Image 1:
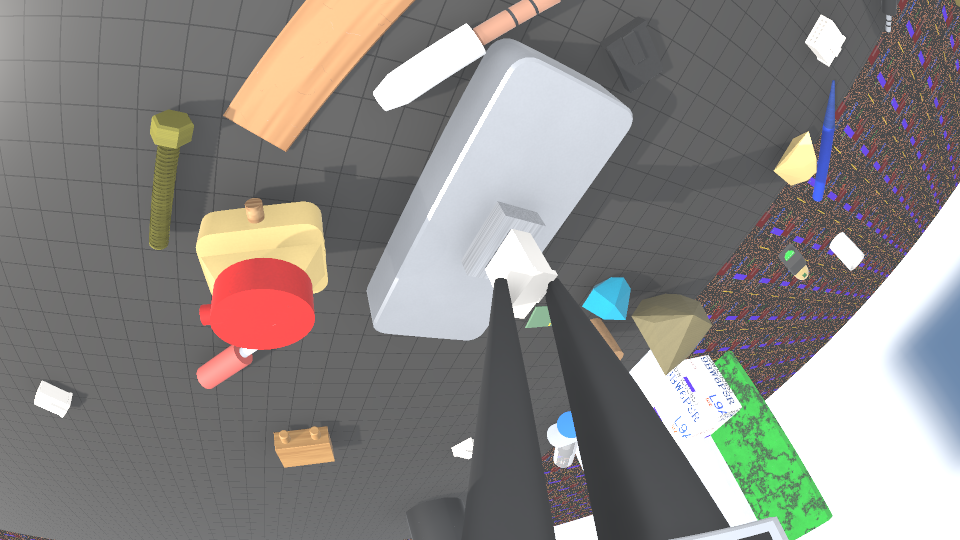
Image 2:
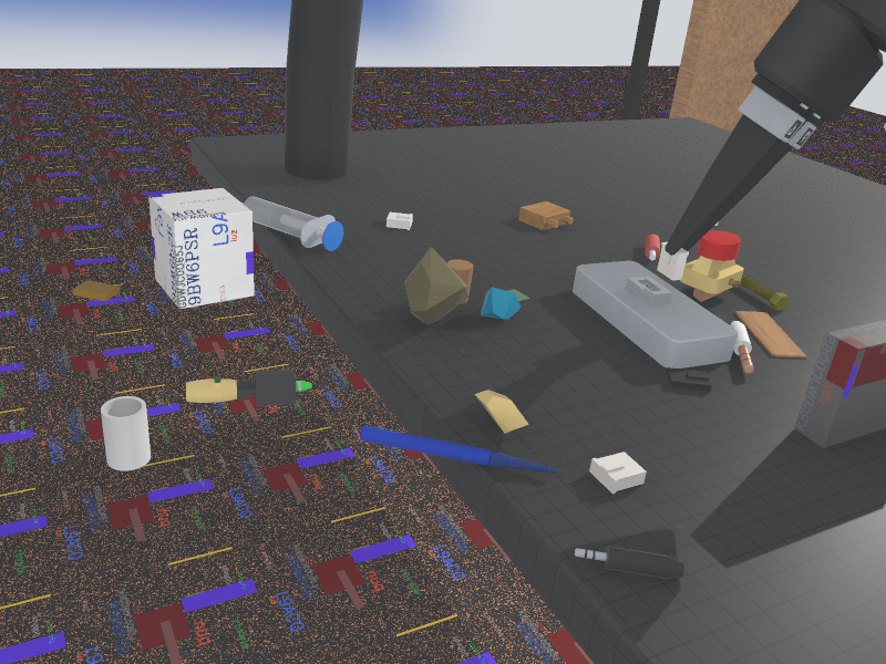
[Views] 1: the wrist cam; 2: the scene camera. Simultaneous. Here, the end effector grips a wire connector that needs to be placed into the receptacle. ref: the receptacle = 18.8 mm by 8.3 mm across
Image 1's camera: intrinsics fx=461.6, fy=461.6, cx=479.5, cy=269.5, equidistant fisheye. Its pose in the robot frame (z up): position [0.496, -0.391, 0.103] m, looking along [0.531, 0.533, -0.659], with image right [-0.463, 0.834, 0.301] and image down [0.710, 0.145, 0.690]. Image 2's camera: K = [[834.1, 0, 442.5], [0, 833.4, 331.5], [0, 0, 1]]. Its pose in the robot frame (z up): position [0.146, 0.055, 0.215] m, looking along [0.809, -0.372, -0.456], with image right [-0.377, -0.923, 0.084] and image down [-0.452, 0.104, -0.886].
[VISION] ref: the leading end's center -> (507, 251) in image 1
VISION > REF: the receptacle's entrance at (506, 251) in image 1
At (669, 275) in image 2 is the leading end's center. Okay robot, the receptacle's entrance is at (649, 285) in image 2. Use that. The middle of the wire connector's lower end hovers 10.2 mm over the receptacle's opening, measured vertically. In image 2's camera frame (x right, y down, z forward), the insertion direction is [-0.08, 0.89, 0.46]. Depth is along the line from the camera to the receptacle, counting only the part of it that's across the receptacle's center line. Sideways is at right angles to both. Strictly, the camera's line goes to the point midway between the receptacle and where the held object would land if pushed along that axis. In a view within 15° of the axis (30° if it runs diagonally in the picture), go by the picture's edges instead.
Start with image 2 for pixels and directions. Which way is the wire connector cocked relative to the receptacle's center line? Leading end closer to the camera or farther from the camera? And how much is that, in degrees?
Farther, 0.2 degrees
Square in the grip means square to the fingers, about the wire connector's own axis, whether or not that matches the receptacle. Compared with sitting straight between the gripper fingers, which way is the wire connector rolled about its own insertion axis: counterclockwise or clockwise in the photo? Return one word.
clockwise
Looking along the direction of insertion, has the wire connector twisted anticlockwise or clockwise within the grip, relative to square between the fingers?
clockwise
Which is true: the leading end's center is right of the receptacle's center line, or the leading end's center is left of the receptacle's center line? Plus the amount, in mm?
Right, 11.3 mm
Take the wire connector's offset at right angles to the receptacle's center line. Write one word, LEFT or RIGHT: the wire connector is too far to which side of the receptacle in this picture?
RIGHT
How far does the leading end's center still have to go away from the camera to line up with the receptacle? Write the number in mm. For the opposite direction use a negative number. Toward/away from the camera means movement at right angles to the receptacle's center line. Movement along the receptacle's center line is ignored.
0.2
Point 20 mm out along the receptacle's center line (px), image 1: (526, 291)
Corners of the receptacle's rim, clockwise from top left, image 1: (510, 229), (528, 234), (502, 271), (484, 268)
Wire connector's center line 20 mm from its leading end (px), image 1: (529, 295)
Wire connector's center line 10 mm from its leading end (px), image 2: (672, 261)
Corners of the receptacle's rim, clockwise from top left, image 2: (637, 280), (646, 279), (662, 290), (652, 291)
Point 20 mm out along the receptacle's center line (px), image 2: (655, 258)
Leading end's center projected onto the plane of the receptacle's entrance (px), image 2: (666, 288)
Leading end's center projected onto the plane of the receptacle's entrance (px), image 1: (496, 231)
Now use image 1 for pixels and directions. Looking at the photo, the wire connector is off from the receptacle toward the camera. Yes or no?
Yes
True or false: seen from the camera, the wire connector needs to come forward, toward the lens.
False
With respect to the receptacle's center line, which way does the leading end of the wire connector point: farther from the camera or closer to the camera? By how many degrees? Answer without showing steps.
Farther, 0.1 degrees
